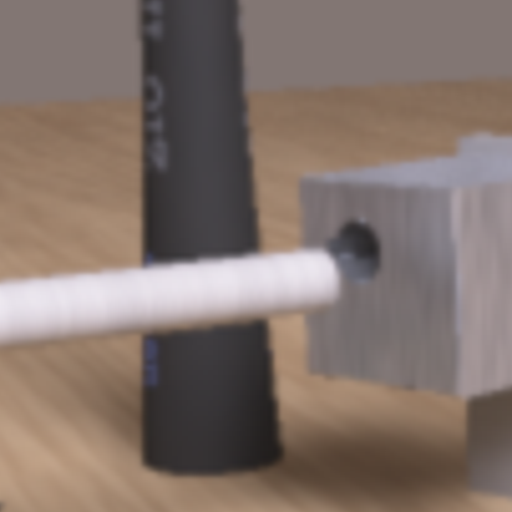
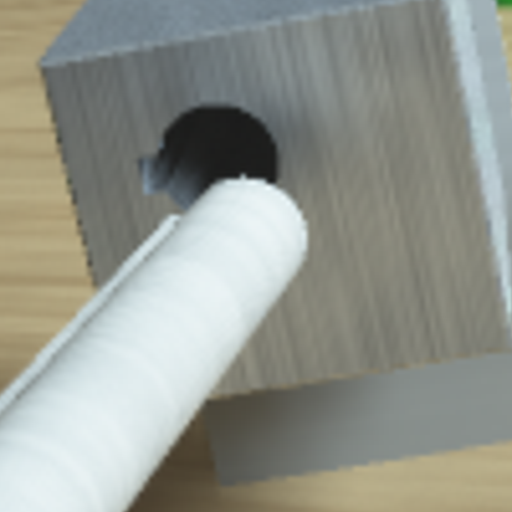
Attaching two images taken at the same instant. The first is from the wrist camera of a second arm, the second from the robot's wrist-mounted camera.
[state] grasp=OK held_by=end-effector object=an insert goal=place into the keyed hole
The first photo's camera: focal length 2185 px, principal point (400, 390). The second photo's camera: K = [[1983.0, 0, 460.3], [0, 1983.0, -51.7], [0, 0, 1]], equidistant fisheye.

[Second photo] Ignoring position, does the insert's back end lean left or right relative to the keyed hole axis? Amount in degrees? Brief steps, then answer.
Leading end at (248, 235)
30 mm back along its center line: (117, 395)
If it were straight, that would be at (202, 393)
The difference has a component of 80.1 px left
At about 15.56 px/mm, that's 80.1 / 15.56 = 5.1 mm
Its back end leans asin(5.1 / 30) = 10° that way, so its leading end points right
Answer: 10° left

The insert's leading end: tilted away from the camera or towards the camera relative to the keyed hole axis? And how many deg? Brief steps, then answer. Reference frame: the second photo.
Leading end at (248, 235)
30 mm back along its center line: (117, 395)
If it were straight, that would be at (202, 393)
The difference has a component of 31.9 px away from the camera
At about 13.85 px/mm, that's 31.9 / 13.85 = 2.3 mm
Its back end leans asin(2.3 / 30) = 4° that way, so its leading end points towards the camera
Answer: 4° towards

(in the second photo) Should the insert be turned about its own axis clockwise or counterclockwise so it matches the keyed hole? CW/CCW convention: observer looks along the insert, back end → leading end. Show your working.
Across its leading end, its midline runs from (180, 230) to (316, 240)
Matched to the keyed hole, that would run from (182, 242) to (315, 228)
So it's rolled about 10° clockwise
Answer: Counterclockwise

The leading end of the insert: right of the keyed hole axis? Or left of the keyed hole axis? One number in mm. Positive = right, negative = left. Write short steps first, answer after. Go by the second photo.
Leading end at (248, 235), keyed hole at (218, 163)
Gap along the axis ≈ 11.5 mm
Pushed straight in, it lands at (261, 188)
Its miss has a component of 49.4 px right
Scale that way ≈ 11.96 px/mm
Offset = 49.4 / 11.96 = 4.1 mm
Answer: +4.1

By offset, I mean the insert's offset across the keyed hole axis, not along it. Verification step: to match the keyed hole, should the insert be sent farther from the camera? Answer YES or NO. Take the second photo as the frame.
NO

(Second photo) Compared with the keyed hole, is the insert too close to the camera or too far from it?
Too far

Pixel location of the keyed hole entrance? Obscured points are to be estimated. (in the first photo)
(357, 252)

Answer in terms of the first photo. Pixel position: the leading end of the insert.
(320, 280)

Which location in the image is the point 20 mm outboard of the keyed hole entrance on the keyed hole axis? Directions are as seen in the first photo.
(264, 268)

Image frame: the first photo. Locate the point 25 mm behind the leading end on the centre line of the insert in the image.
(178, 296)

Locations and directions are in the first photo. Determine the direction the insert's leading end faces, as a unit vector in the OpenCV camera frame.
[0.81, -0.12, 0.57]

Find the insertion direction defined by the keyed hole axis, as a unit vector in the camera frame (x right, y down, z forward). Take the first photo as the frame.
[0.69, -0.17, 0.70]

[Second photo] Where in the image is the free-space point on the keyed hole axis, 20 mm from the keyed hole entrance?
(187, 246)

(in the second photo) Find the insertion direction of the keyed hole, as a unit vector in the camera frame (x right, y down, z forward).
[0.00, -0.20, 0.98]

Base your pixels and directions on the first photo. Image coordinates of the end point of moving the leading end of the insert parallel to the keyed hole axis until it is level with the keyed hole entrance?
(372, 271)

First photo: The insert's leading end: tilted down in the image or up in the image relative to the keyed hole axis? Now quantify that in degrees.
3° down

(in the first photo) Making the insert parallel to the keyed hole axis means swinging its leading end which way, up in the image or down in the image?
Up

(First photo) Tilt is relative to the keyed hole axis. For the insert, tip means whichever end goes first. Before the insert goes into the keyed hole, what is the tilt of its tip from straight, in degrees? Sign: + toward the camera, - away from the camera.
+10°

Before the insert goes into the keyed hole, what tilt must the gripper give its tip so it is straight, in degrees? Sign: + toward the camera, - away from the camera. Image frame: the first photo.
-10°
